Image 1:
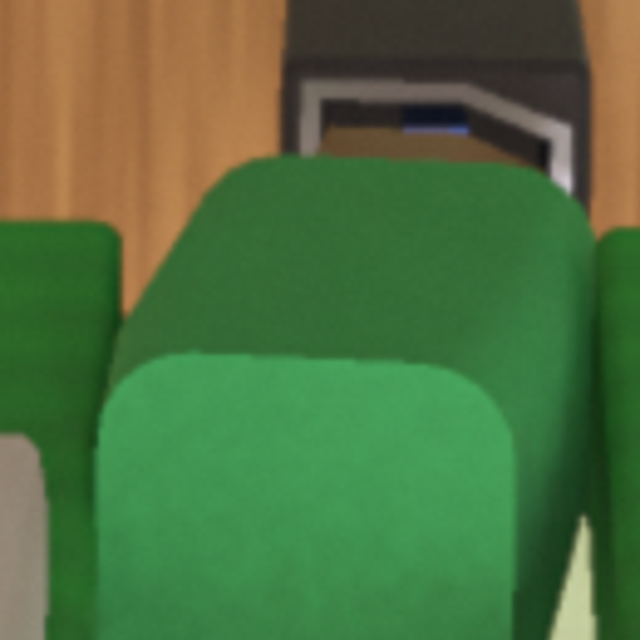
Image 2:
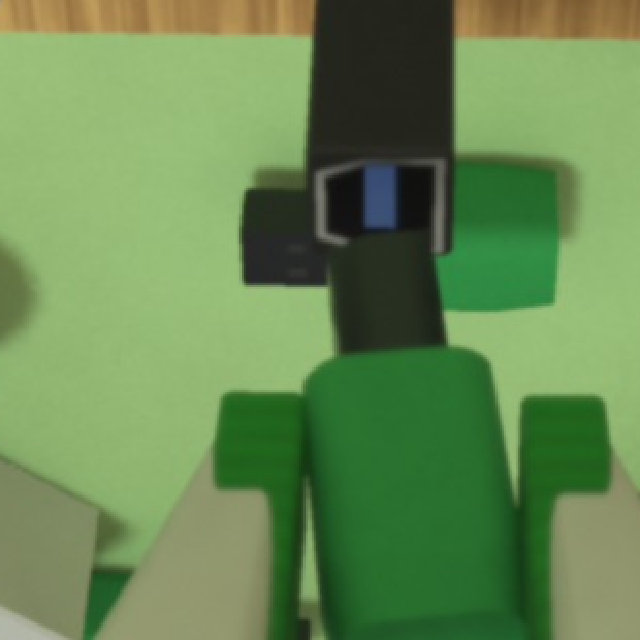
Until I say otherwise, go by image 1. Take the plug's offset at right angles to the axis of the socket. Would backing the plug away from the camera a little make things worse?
No
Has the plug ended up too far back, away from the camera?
No
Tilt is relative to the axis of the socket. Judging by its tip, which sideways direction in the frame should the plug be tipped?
Left
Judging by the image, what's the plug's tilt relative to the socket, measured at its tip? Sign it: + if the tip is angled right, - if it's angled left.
7°
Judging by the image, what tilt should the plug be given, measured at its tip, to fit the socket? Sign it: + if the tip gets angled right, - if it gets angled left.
-7°
